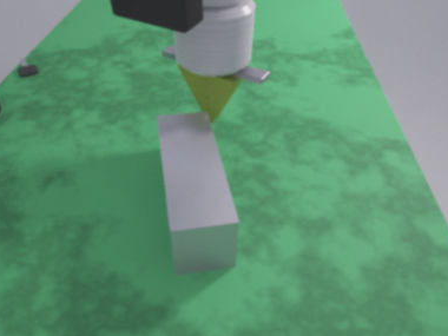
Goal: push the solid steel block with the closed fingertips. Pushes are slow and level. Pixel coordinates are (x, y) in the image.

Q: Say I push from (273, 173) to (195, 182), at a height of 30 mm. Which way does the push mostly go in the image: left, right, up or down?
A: left

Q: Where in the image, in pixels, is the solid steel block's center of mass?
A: (192, 185)

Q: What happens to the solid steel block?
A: It slides along with almost no turn.
